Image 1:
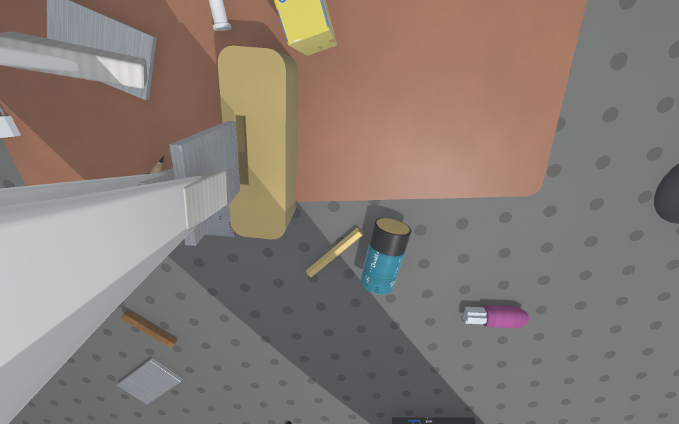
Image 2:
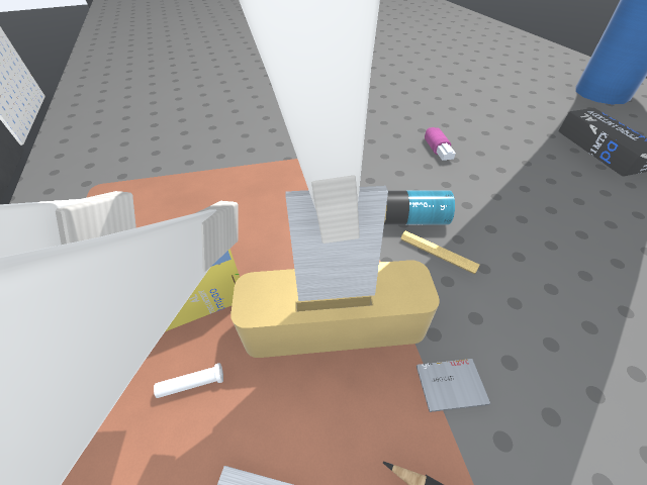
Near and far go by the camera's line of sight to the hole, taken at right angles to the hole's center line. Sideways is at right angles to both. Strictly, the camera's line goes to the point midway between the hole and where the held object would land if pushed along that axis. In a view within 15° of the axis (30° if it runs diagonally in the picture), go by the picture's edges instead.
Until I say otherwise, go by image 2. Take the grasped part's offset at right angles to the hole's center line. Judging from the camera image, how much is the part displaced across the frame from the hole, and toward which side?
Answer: 1.2 mm toward the right
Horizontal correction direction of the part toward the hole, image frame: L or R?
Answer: L
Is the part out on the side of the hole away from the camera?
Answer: No
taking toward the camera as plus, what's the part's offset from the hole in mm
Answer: +0.8 mm
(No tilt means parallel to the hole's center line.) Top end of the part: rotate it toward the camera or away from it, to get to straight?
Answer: Toward
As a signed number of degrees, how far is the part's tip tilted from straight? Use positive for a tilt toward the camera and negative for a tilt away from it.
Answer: +5°
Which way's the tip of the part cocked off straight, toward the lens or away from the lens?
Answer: Toward
